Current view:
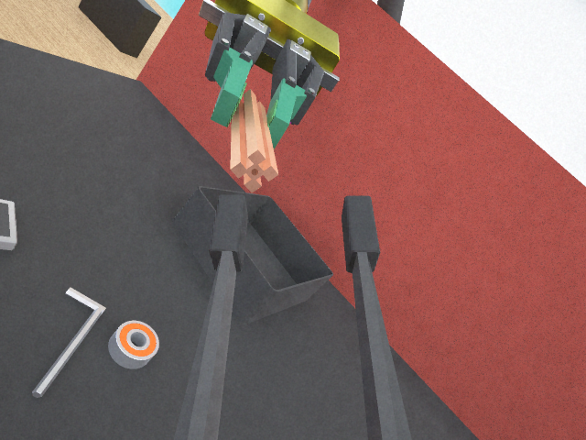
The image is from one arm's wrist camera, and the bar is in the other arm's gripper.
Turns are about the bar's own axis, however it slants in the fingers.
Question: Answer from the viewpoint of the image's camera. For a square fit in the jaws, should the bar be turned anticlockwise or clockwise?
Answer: anticlockwise
